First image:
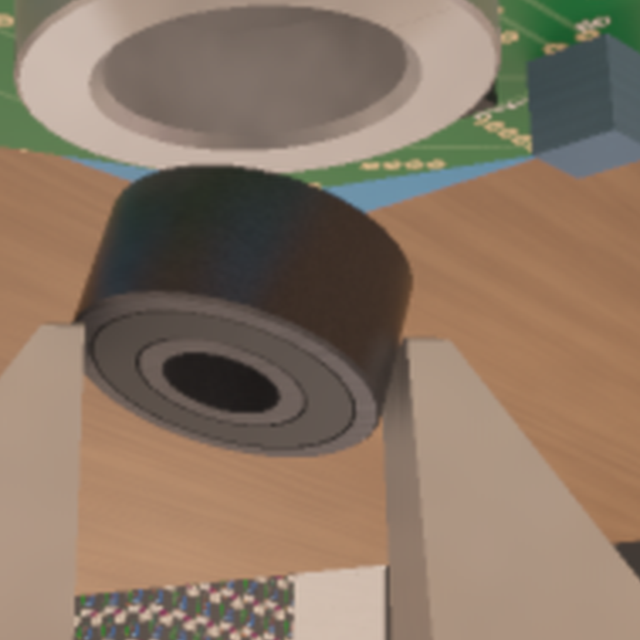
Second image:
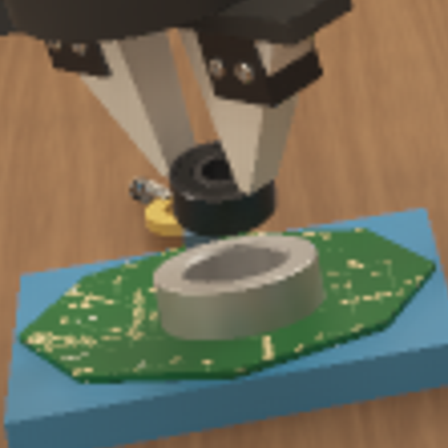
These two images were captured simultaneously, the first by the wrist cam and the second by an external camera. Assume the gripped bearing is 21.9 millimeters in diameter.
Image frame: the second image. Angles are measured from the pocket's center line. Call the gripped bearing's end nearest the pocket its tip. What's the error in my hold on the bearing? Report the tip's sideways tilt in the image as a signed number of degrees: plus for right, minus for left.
-2°
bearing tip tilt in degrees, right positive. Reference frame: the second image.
-2
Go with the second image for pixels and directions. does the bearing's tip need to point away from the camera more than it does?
no
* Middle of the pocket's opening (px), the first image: (253, 86)
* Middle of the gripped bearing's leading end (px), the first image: (257, 258)
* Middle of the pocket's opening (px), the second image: (235, 262)
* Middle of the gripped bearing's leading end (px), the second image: (225, 206)
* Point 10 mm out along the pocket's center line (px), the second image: (228, 220)
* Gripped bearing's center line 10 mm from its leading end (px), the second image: (221, 170)
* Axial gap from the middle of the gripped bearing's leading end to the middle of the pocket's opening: 13.4 mm
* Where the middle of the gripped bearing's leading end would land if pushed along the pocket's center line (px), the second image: (234, 262)
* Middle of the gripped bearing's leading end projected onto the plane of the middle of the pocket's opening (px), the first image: (254, 85)
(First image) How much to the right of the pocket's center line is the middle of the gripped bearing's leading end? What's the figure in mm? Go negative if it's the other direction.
0.1
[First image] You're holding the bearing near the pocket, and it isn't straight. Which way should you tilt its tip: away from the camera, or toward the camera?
toward
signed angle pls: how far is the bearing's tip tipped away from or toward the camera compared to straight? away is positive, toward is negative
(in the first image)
+13°
